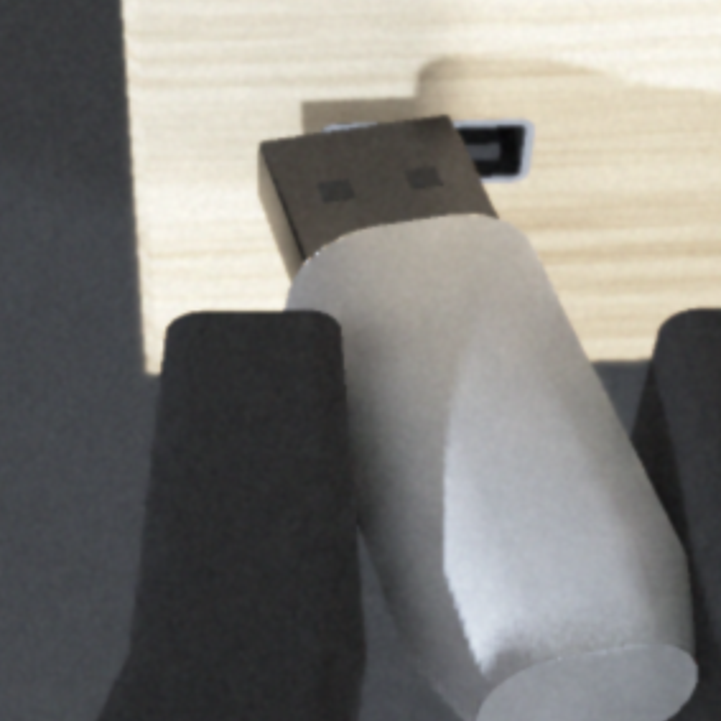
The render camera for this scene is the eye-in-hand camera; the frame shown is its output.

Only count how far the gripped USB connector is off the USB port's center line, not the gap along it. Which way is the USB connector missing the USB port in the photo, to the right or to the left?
It's missing it to the left.

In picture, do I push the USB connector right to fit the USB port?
Yes

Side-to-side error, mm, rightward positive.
-4 mm

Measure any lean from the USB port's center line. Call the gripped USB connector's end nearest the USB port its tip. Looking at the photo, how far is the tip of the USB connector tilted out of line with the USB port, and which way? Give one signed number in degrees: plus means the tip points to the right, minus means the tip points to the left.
-12°

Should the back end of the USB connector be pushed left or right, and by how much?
Left, 12°

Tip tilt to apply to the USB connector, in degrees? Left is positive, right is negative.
-12°

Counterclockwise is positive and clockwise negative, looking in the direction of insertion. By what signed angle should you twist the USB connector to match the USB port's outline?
+2°

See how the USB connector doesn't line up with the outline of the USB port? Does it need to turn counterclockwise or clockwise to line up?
counterclockwise

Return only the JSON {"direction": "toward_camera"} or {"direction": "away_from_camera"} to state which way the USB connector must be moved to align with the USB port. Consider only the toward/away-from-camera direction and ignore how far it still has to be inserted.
{"direction": "away_from_camera"}

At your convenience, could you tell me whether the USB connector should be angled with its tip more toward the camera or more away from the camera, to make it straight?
Toward

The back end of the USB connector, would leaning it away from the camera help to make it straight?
Yes

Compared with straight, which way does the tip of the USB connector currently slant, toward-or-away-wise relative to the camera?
Away from the camera
